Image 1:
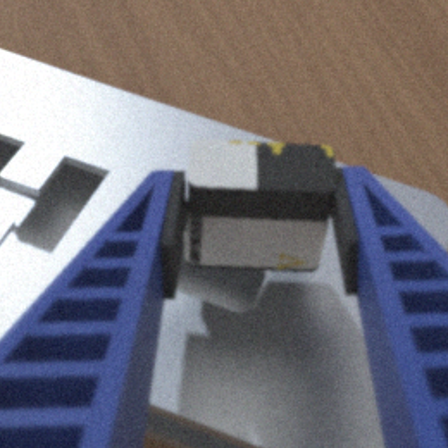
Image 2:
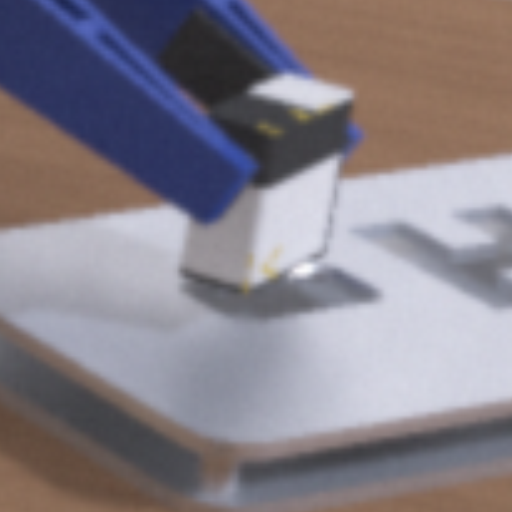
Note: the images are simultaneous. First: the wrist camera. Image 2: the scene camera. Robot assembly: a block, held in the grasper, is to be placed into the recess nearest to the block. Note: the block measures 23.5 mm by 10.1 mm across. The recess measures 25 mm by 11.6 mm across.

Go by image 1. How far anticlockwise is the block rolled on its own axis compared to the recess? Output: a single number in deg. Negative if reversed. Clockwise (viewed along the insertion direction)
21

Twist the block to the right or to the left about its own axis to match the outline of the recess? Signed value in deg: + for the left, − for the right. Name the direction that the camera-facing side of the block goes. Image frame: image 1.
21

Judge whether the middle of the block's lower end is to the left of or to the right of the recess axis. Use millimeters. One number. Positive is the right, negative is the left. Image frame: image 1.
9.8

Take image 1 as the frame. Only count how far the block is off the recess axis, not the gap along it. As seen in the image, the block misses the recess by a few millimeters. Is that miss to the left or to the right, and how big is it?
To the right, 9.8 mm

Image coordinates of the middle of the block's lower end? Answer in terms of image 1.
[252, 246]

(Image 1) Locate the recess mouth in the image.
[195, 264]

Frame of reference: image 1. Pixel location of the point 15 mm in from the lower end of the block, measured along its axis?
[259, 192]

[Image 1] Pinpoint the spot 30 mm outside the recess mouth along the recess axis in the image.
[204, 148]

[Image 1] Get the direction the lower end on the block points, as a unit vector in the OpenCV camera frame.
[-0.10, 0.69, 0.72]

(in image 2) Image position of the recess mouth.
[281, 291]

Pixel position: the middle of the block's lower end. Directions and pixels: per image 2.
[253, 263]

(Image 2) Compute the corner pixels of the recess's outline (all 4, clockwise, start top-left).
[178, 286], [323, 263], [384, 296], [238, 320]

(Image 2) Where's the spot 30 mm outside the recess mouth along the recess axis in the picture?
[326, 76]

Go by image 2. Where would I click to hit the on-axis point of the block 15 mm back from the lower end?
[272, 153]

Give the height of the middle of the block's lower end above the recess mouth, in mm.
6.4

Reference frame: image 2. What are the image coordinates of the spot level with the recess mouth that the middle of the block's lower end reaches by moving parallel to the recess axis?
[243, 309]

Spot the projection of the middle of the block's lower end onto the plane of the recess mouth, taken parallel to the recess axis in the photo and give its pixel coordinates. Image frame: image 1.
[249, 268]
